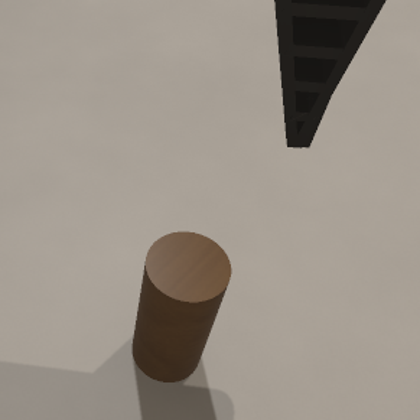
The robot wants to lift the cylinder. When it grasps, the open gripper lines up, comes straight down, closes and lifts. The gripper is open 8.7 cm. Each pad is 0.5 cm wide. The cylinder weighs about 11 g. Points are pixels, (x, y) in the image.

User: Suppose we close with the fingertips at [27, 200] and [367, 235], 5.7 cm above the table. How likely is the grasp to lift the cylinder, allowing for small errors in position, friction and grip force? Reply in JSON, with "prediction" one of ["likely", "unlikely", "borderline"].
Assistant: {"prediction": "unlikely"}
